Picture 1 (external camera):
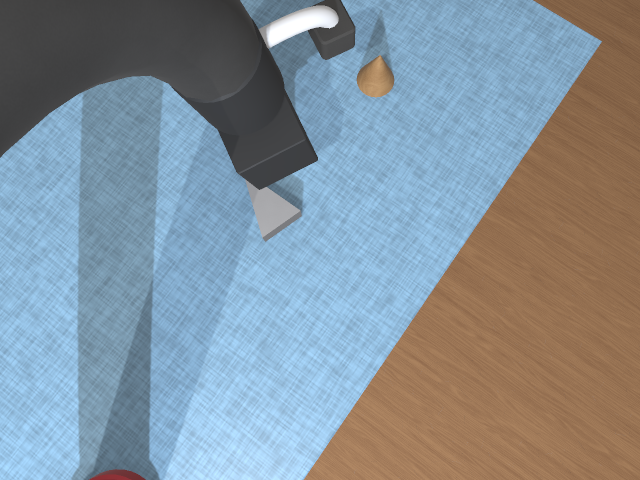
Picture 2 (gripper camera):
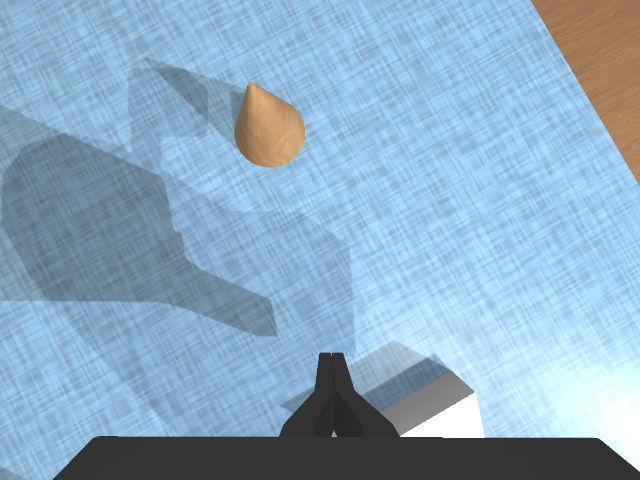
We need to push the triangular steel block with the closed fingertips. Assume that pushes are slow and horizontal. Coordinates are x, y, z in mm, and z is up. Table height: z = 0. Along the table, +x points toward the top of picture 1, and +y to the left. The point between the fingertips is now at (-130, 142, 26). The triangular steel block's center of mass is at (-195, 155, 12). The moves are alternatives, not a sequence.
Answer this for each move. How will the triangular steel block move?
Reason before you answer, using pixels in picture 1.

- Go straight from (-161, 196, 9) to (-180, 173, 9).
Center of mass: (269, 208)
Path: (232, 178) to (253, 195)
Looking along the push, its line passes 1 mm left of the center of mass.
The fingertip meets that side 56° from head-on, so it slides along it, and the force ends up left of the center of mass.
That turns it clockwise.
Answer: It slides, and turns clockwise by about 20° (seen from above).

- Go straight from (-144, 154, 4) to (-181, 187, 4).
Center of mass: (269, 208)
Path: (272, 164) to (241, 197)
Looking along the push, its line passes 33 mm right of the center of mass.
Pushing on the right turns it counterclockwise.
Answer: It slides, and turns counterclockwise by about 45° (seen from above).

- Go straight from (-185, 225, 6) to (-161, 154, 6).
Center of mass: (269, 208)
Path: (204, 201) to (272, 179)
Looking along the push, its line passes 32 mm left of the center of mass.
Pushing on the left turns it clockwise.
Answer: It slides, and turns clockwise by about 45° (seen from above).

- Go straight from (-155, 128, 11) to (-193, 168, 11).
Center of mass: (269, 208)
Path: (296, 171) to (257, 207)
Looking along the push, its line passes 10 mm right of the center of mass.
Pushing on the right turns it counterclockwise.
Answer: It slides, and turns counterclockwise by about 50° (seen from above).

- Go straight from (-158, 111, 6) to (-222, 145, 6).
Center of mass: (269, 208)
Path: (312, 176) to (279, 235)
Looking along the push, its line passes 22 mm left of the center of mass.
Pushing on the left turns it clockwise.
Answer: It slides, and turns clockwise by about 60° (seen from above).

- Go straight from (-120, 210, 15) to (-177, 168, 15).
Center of mass: (269, 208)
Path: (219, 140) to (257, 191)
The line of the push goes through the center of mass.
That leaves almost no lever to turn it.
Answer: It slides along with almost no turn.
